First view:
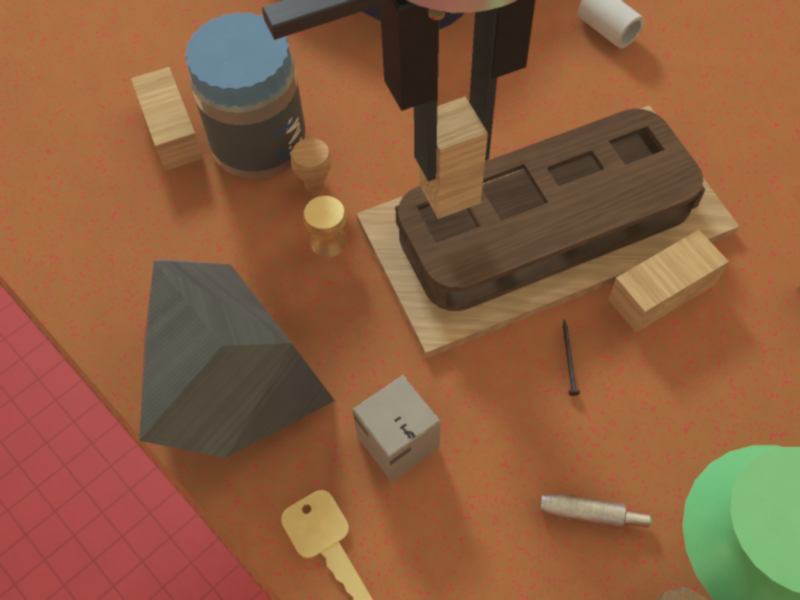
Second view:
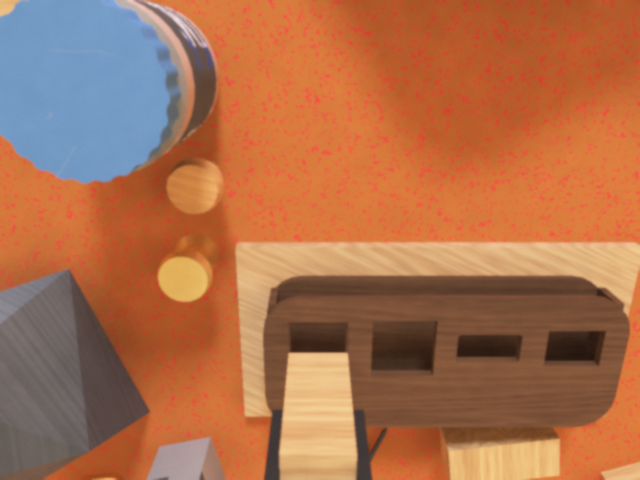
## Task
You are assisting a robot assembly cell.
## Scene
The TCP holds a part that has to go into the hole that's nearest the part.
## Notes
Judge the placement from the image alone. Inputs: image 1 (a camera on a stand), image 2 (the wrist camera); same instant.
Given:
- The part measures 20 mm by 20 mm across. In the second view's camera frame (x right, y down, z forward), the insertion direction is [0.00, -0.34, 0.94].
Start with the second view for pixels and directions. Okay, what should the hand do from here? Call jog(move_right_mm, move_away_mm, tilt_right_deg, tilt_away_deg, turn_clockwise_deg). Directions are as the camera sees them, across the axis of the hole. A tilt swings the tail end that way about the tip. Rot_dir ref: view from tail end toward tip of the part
jog(0.0, -0.3, 0, 0, 0)
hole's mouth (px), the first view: (448, 216)
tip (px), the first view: (449, 193)
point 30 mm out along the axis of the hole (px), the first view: (450, 175)
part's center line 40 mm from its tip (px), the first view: (452, 134)
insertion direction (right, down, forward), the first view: [0.02, 0.49, 0.87]
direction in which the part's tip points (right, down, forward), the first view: [0.02, 0.48, 0.88]
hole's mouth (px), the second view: (318, 349)
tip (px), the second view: (318, 377)
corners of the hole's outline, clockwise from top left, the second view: (289, 324), (346, 324), (345, 372), (290, 372)
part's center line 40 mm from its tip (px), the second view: (318, 465)
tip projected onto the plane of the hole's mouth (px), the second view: (318, 349)
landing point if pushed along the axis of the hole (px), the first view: (448, 216)
